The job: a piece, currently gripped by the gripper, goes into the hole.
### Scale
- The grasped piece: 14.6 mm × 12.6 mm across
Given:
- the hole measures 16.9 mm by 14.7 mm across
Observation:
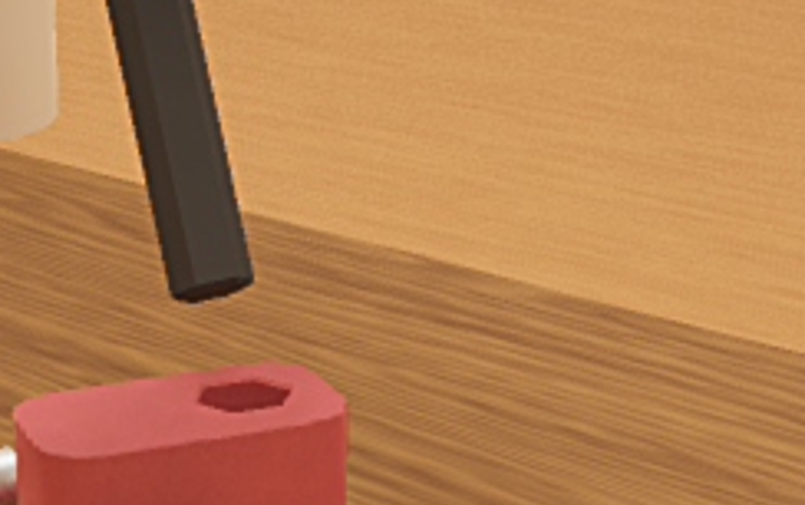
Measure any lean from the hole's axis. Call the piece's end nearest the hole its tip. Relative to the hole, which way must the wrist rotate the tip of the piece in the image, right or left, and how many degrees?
Left, 11.2 degrees

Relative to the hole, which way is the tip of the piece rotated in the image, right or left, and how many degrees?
Right, 11.2 degrees

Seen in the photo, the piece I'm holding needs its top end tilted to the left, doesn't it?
No

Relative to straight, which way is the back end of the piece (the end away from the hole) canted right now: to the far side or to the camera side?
Far side

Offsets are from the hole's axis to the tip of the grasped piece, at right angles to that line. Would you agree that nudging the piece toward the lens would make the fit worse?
No

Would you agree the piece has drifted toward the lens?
No

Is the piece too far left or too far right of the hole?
left

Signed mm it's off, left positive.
4.5 mm
